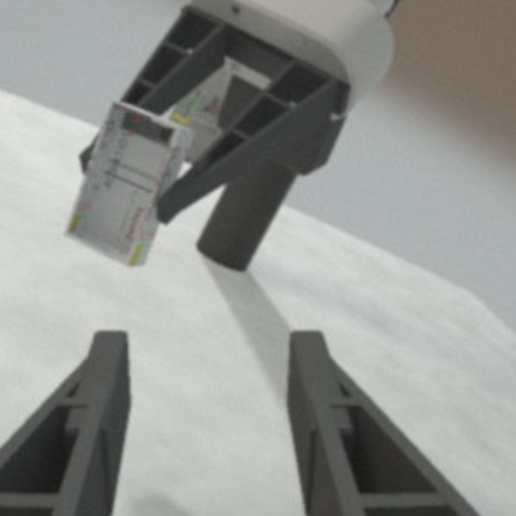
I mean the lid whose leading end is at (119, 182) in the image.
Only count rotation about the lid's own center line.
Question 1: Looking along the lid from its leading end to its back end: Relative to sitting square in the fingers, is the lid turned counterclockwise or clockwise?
Counterclockwise
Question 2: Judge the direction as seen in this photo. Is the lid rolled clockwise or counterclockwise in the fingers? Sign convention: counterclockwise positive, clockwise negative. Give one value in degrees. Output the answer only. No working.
7
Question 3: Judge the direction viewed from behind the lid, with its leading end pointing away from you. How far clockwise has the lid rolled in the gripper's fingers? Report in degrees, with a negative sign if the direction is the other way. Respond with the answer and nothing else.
7
